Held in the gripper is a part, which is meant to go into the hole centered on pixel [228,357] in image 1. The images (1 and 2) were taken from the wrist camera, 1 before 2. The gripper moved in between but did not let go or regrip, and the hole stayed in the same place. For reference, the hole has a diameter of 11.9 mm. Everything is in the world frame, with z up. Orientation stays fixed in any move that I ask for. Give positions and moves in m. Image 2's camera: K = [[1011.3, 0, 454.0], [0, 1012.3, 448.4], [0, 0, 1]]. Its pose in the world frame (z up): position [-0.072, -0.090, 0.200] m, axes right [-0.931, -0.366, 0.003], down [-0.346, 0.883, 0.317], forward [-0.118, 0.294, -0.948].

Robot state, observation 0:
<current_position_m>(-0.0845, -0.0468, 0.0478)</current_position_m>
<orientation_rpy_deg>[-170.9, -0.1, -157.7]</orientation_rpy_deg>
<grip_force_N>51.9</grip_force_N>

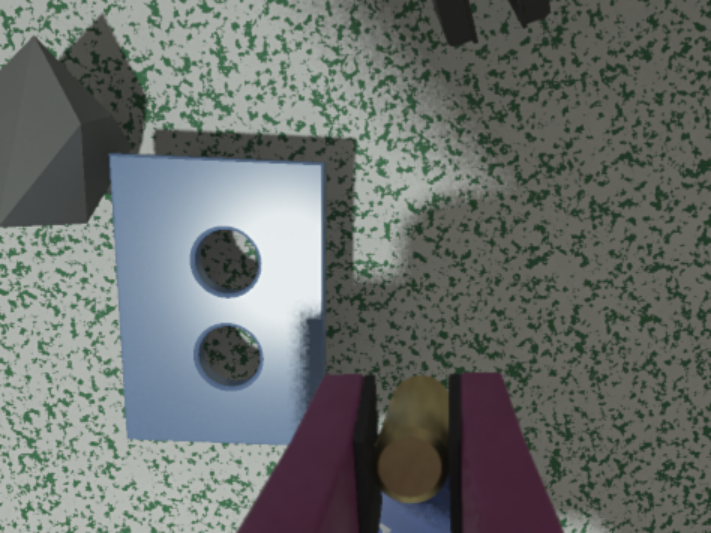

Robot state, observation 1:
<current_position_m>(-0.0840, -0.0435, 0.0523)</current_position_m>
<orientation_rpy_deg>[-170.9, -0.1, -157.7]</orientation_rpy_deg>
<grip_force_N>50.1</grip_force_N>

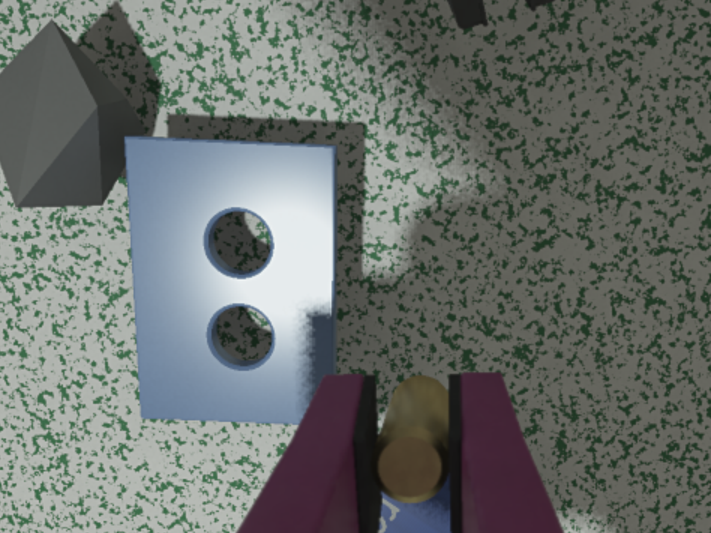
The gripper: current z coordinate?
0.0523 m

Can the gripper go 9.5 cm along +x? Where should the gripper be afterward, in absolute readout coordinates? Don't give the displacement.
(0.0110, -0.0435, 0.0523)

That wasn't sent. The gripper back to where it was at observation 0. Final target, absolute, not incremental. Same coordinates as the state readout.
(-0.0845, -0.0468, 0.0478)
